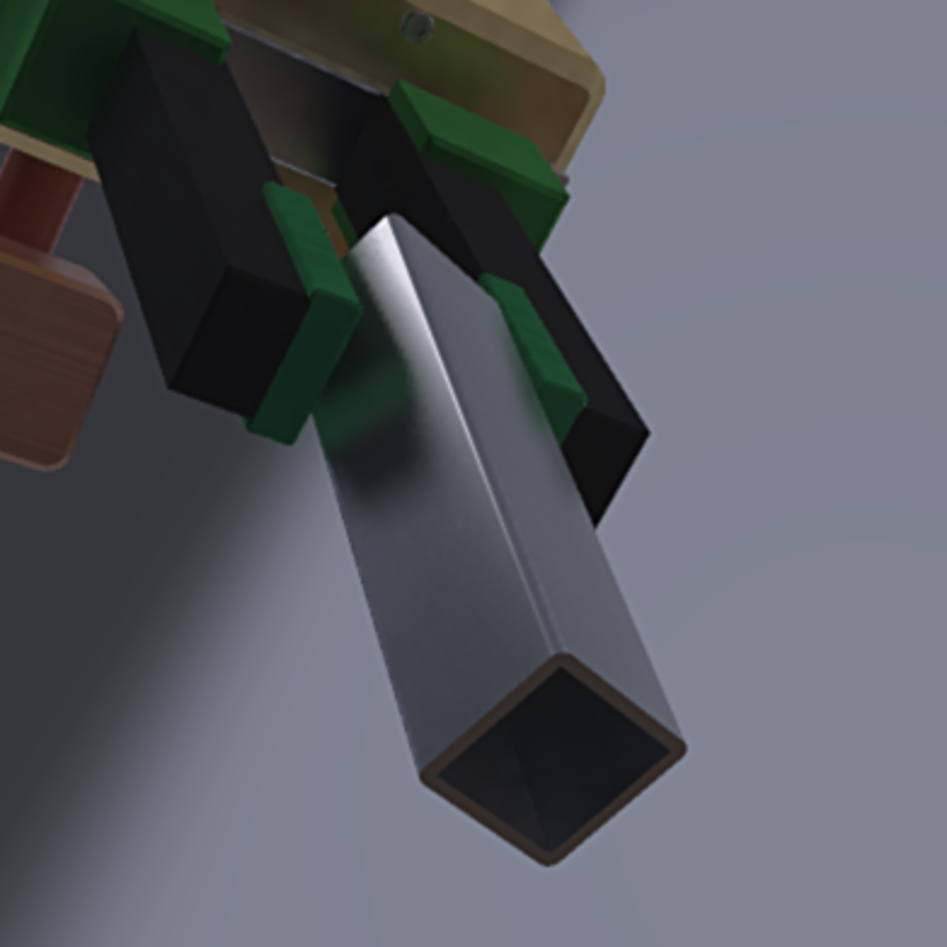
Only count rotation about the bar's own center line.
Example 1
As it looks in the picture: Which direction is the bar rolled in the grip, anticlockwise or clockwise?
clockwise
